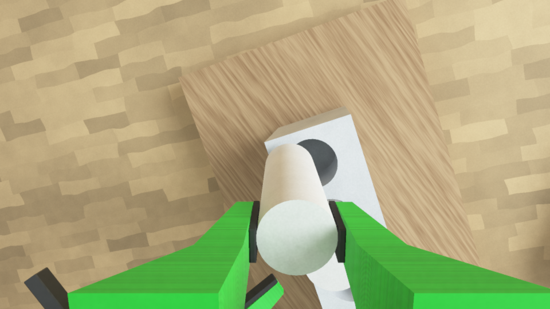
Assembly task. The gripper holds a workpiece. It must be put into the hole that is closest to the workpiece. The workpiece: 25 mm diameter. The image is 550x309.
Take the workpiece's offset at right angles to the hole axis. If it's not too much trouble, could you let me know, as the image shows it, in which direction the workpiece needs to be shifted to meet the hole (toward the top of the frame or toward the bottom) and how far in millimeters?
Toward the top of the frame, 1.1 mm
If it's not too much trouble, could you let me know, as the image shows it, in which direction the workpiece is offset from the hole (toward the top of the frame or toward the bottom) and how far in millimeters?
Toward the bottom of the frame, 1.1 mm
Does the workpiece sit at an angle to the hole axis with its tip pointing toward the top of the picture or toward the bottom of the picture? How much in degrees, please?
up, 2.2°
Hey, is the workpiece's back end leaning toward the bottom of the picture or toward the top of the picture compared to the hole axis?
down
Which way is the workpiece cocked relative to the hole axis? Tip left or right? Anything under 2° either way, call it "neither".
left
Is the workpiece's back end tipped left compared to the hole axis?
no
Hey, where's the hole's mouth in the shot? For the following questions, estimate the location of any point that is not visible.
(312, 163)
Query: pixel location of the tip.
(289, 166)
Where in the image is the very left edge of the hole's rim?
(286, 163)
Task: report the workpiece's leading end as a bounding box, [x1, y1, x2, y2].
[267, 145, 311, 187]
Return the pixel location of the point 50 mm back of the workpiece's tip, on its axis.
(292, 199)
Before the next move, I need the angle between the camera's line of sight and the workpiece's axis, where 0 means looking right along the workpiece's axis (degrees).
15.2°
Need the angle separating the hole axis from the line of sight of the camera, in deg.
12.6°
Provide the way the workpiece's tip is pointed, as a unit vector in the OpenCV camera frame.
[0.00, -0.22, 0.98]
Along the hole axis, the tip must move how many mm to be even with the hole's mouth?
Hard to tell when looking along the axis: roughly 0 to 6 mm. A side view would help.
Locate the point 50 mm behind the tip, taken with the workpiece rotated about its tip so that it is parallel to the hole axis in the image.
(277, 195)
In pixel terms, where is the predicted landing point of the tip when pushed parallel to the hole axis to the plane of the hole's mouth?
(289, 165)
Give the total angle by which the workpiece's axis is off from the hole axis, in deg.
7.2°
